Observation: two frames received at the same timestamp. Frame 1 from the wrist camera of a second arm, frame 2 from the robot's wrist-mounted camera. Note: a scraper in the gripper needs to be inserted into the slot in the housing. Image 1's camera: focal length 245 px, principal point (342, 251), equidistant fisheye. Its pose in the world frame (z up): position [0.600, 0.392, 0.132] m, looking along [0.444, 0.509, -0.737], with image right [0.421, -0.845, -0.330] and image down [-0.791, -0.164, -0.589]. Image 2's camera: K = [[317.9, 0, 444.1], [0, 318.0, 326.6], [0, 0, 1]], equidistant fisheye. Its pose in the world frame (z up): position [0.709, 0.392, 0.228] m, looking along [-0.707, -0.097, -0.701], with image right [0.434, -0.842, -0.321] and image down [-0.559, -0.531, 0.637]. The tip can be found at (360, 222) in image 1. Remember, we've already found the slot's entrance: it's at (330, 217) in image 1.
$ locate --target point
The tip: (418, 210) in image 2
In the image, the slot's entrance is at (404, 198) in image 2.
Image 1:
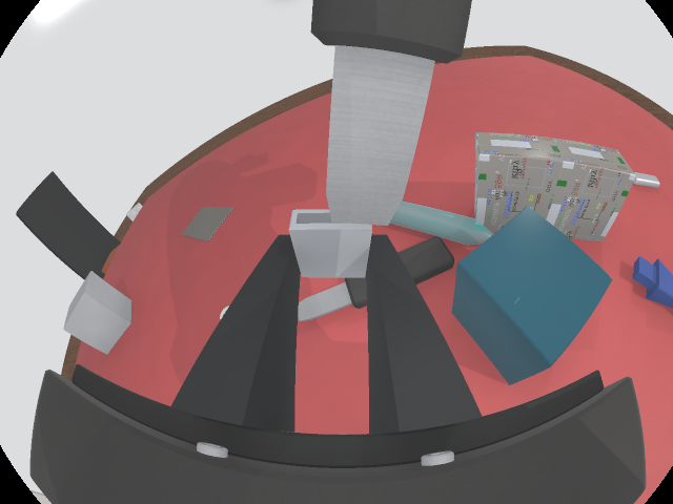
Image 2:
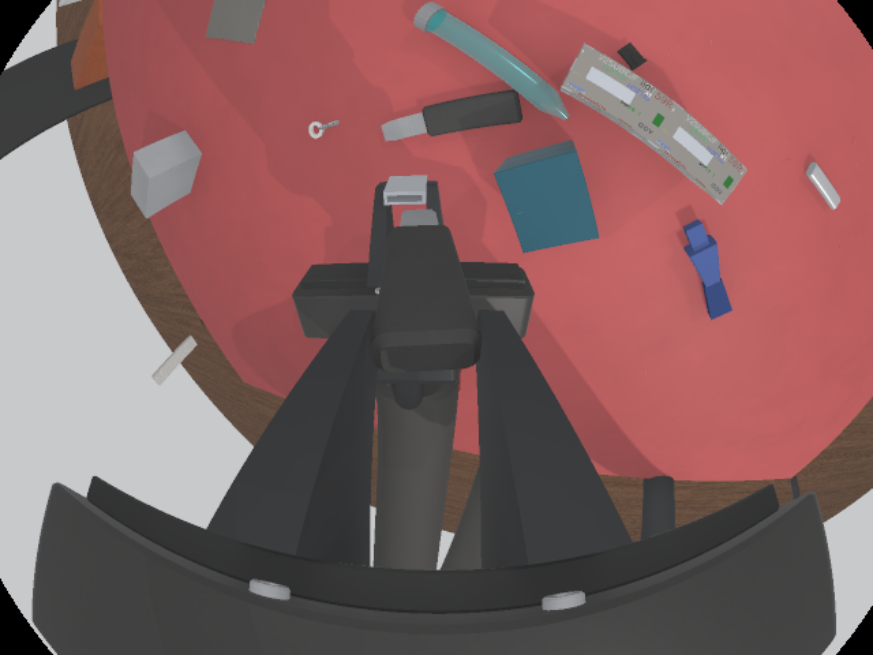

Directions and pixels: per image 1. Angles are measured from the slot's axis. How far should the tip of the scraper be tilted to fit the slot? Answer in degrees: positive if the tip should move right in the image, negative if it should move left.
+4°
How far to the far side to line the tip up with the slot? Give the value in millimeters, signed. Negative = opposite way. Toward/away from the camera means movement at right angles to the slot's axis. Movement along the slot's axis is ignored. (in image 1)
4.9
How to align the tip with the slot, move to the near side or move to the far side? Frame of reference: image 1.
Far side
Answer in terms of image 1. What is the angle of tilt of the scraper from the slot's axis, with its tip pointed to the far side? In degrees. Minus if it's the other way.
-9
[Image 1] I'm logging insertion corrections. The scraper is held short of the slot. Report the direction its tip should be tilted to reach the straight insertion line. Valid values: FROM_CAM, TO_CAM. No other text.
FROM_CAM
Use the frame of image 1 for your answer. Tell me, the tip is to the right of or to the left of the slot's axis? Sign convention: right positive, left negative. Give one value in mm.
7.0
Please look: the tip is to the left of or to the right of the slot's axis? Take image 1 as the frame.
Right
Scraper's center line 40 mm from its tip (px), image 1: (388, 29)
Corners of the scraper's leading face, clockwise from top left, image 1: (331, 219), (387, 222), (388, 225), (331, 222)
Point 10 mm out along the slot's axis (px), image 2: (402, 206)
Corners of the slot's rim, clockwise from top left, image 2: (386, 195), (422, 194), (422, 201), (387, 202)
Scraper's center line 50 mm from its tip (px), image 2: (420, 252)
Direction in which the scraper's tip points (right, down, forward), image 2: [-0.09, -0.61, 0.79]
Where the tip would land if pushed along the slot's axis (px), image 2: (419, 207)
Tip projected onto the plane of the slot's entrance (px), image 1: (359, 233)
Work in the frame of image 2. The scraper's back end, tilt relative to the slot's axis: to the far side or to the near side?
Near side
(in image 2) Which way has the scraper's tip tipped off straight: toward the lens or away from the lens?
Away from the lens, by 9°.
